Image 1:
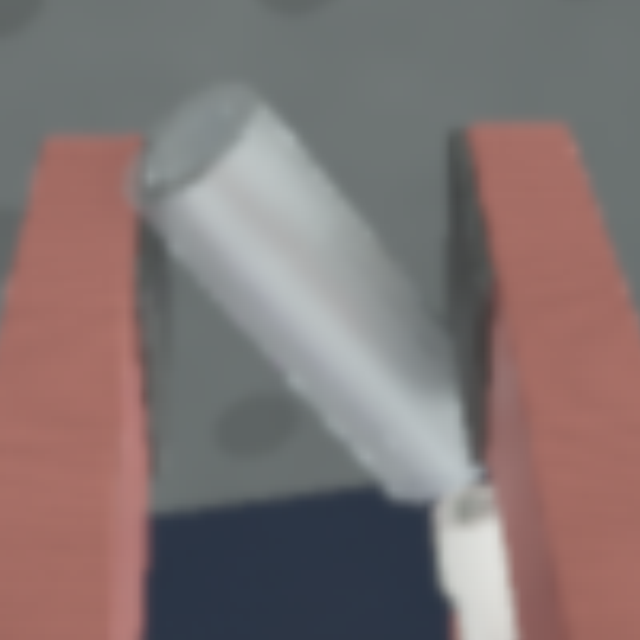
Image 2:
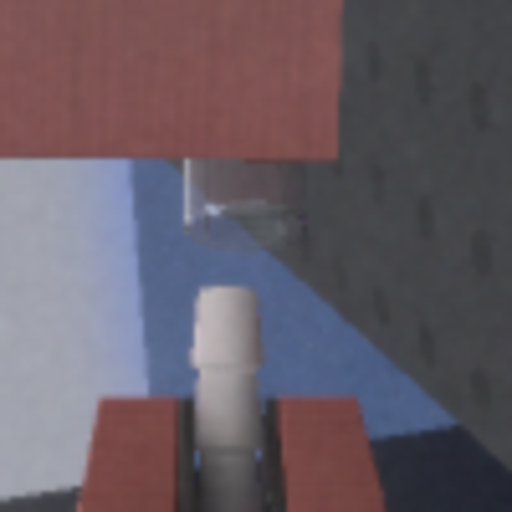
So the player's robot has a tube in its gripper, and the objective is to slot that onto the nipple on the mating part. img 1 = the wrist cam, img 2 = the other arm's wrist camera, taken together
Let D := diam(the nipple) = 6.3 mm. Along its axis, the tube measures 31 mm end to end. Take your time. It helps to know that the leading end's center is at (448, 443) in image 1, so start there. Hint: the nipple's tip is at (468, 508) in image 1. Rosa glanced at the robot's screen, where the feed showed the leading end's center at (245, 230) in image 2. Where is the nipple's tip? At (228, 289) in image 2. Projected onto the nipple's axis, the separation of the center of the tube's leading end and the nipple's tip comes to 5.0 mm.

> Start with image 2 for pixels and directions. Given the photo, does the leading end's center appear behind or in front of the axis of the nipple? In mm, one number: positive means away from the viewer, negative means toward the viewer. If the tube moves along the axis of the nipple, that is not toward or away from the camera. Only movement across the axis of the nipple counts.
0.3
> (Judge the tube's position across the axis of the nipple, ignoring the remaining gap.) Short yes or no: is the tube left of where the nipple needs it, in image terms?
No
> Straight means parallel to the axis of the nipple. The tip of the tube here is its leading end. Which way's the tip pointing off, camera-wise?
Toward the camera.
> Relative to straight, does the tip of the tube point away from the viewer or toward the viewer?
toward
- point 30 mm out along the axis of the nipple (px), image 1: (368, 166)
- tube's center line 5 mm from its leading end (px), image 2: (243, 178)
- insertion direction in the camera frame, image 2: [0.00, 1.00, 0.08]
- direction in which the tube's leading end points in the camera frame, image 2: [0.03, 0.97, -0.26]
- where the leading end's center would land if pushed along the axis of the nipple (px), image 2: (246, 289)
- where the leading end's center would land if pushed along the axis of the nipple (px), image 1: (463, 494)
